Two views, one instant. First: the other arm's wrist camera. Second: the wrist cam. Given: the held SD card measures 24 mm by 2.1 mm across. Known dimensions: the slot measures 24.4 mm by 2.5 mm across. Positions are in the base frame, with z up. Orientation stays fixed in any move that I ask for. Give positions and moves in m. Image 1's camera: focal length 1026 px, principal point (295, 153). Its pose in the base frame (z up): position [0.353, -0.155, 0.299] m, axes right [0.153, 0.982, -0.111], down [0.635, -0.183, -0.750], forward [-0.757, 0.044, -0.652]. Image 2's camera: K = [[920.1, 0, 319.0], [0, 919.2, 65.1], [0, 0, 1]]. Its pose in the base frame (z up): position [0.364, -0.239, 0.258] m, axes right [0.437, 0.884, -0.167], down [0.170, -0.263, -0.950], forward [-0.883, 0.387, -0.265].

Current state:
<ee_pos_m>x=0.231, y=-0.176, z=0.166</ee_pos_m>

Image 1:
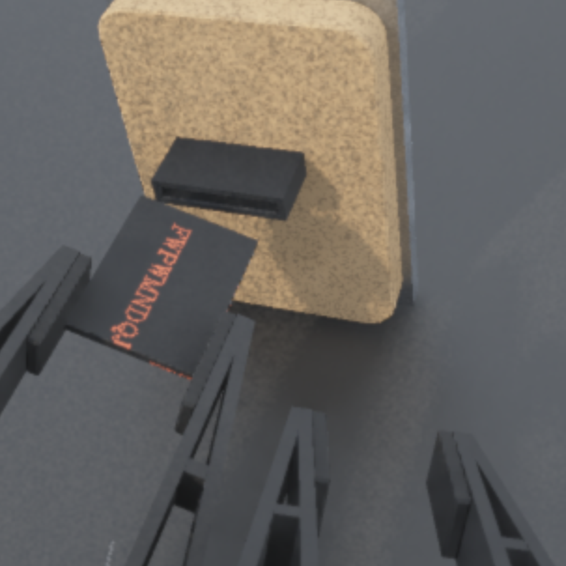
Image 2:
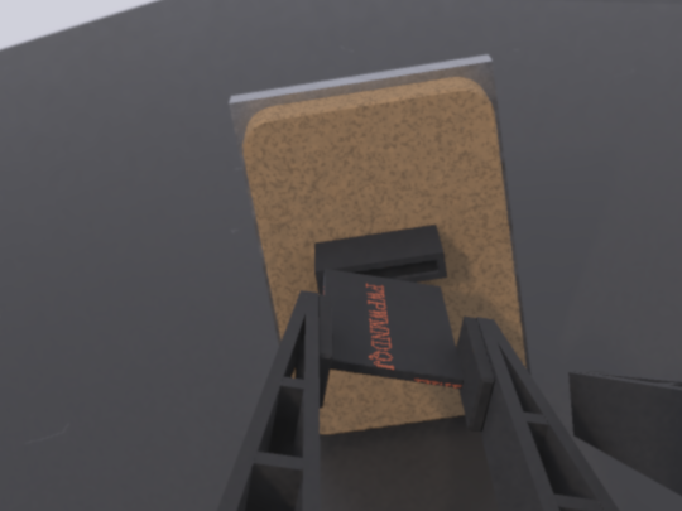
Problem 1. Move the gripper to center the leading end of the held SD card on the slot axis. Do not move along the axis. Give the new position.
x=0.231, y=-0.176, z=0.163
